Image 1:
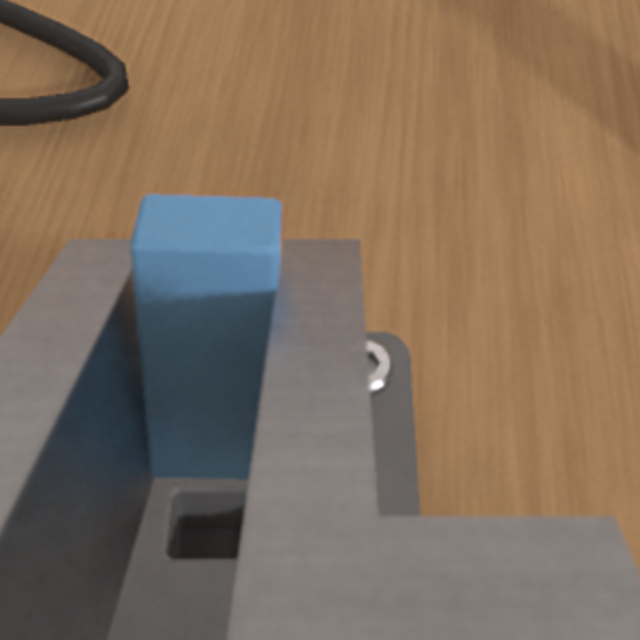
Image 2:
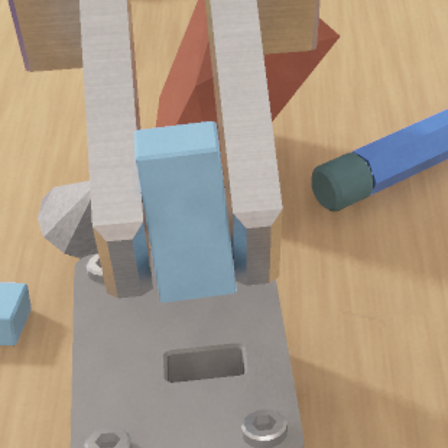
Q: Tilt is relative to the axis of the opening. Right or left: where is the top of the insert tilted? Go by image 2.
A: left
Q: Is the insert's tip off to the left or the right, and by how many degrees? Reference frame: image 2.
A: The right, 2°
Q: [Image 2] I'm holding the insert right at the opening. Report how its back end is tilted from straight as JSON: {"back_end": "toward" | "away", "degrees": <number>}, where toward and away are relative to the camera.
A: {"back_end": "toward", "degrees": 9}
